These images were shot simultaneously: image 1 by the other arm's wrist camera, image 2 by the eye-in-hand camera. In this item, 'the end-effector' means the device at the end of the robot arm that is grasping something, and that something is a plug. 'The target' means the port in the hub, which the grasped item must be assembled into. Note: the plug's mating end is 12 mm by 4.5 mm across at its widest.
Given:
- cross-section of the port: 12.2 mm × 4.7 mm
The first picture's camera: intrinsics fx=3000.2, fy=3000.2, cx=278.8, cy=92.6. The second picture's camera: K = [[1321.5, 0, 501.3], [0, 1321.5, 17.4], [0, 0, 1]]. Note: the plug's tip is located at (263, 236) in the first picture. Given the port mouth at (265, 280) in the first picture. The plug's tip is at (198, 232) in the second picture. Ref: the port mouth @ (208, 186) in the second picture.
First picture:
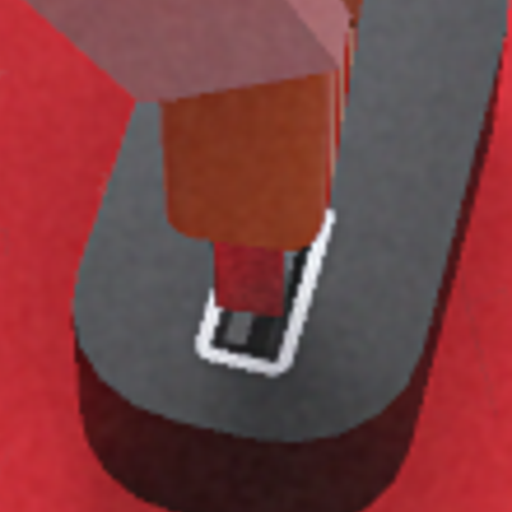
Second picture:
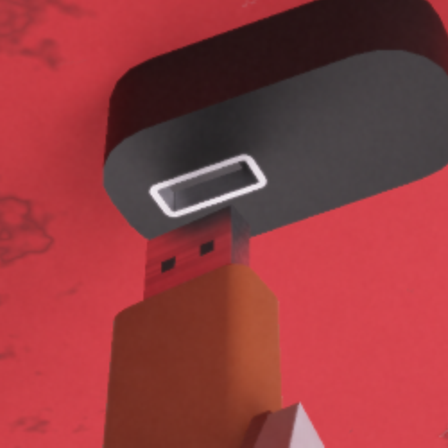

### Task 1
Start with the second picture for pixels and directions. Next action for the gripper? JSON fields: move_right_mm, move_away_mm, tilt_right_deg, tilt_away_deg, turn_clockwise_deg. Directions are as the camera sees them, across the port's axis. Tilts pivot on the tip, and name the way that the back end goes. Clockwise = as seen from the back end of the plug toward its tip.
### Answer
{"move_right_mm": 1.1, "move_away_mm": -0.6, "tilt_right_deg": 0, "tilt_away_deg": 1, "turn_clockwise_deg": 6}
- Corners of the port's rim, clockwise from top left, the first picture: (254, 199), (321, 214), (277, 364), (208, 348)
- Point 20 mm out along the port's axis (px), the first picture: (271, 109)
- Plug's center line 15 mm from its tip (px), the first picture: (262, 101)
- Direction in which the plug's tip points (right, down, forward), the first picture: [0.00, 0.59, 0.81]
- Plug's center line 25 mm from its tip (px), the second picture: (194, 401)
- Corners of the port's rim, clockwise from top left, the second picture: (155, 189), (245, 158), (260, 182), (172, 212)
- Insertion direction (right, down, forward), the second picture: [-0.16, -0.63, 0.76]
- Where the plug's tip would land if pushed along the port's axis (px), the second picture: (199, 189)
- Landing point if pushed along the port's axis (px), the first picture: (261, 296)
